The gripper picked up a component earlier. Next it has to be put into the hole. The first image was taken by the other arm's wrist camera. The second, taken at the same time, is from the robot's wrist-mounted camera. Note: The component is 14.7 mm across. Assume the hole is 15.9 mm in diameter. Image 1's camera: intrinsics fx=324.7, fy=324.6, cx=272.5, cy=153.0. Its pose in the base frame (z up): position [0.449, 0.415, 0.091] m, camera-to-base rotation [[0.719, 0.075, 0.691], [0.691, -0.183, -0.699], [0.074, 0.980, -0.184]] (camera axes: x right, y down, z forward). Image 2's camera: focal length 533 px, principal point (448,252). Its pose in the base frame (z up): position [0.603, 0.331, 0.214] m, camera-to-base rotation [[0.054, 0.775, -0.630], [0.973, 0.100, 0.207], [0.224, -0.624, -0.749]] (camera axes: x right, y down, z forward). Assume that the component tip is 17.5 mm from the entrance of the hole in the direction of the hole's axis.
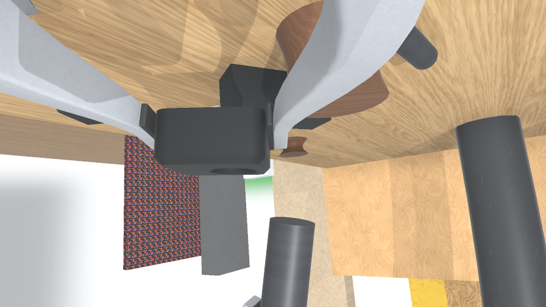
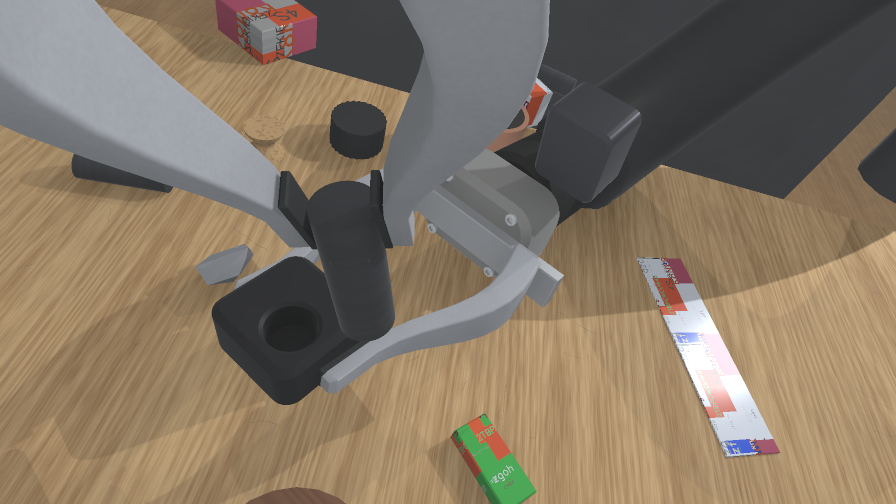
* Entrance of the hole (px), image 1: (233,171)
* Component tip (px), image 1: (292,221)
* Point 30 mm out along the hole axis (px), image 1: (232,257)
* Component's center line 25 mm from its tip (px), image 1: (284,299)
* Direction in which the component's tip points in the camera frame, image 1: [0.11, -0.99, 0.04]
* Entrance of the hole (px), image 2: (291,326)
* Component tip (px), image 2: (367,317)
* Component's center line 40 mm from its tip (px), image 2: (343,208)
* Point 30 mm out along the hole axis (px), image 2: (285,258)
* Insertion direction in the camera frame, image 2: [-0.17, 0.66, 0.73]
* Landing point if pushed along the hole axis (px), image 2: (363,352)
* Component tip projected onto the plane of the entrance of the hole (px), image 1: (291,167)
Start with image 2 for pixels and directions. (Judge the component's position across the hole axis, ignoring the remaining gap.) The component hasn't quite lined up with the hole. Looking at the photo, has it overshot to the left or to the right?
It has overshot to the right.
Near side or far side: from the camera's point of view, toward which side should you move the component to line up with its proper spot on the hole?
Far side
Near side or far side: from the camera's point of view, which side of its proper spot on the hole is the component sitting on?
Near side
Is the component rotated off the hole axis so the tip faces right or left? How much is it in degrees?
Right, 10.3 degrees
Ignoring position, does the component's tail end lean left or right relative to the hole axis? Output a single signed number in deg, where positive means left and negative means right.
10.3
